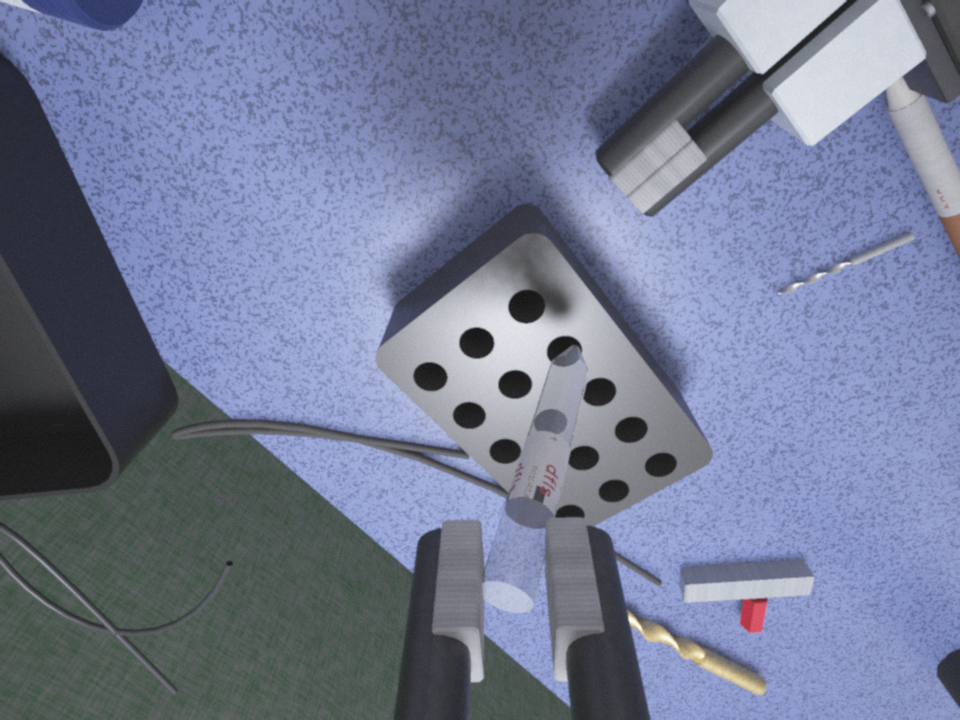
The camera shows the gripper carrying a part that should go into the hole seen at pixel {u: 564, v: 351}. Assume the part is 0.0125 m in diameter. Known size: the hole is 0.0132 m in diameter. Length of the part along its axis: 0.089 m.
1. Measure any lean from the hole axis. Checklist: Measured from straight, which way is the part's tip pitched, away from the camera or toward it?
The tip is pitched 6° toward the camera.
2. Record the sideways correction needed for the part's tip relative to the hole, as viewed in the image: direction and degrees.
Left, 19°
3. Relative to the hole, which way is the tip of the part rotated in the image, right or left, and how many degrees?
Right, 19 degrees
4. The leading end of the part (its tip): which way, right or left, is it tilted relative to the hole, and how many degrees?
Right, 19°
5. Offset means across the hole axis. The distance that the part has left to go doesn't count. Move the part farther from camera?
Yes
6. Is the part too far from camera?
No
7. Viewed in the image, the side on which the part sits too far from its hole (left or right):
Right
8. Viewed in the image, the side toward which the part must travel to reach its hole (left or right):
Left
